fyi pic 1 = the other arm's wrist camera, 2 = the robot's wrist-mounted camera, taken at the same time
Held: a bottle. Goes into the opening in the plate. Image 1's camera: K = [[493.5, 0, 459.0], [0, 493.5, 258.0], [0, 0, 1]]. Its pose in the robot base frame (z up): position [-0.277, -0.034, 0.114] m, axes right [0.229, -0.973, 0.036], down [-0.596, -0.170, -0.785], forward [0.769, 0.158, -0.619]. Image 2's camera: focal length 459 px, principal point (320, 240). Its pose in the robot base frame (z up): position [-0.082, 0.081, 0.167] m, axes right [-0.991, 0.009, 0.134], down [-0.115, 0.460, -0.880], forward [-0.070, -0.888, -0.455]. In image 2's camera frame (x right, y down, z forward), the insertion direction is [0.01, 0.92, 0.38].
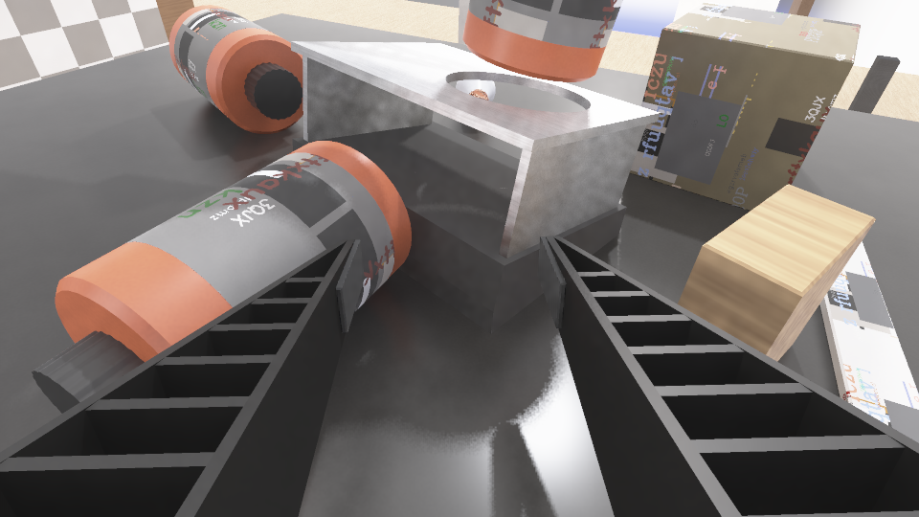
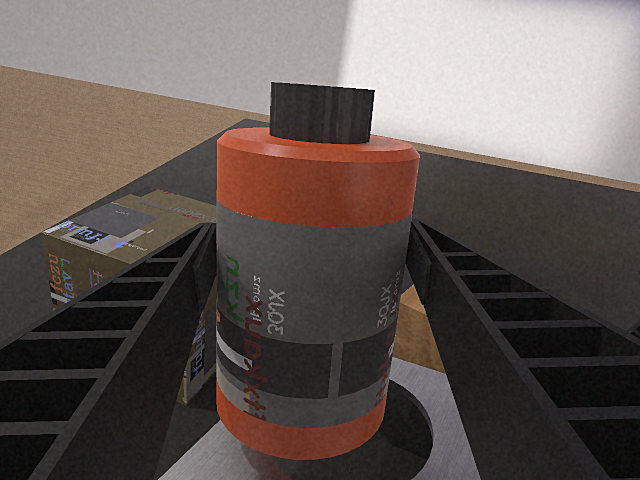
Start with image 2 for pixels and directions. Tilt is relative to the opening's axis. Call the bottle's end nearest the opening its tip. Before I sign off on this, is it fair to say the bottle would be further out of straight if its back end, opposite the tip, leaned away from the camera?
Yes
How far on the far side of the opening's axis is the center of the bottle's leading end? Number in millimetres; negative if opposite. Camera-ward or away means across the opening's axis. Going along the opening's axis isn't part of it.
0.0
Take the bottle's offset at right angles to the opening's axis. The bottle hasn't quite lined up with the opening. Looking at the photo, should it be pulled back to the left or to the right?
It should be pulled back to the right.
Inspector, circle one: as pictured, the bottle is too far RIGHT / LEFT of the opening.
Left
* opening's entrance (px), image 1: (518, 89)
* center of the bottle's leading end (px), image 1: (528, 58)
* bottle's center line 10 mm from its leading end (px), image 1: (536, 29)
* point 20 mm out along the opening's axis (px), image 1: (531, 26)
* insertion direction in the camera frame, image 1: [-0.15, 0.84, 0.51]
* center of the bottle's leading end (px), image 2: (301, 401)
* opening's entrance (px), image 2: (348, 423)
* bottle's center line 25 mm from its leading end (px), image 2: (306, 327)
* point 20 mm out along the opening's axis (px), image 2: (349, 369)
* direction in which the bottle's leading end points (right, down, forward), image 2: [-0.07, 0.95, 0.31]
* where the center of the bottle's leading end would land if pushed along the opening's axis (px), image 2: (301, 423)
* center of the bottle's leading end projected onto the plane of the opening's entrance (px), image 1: (523, 82)
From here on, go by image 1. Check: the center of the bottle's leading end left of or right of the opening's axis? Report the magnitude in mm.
1.3 mm right
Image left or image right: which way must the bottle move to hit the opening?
Image left
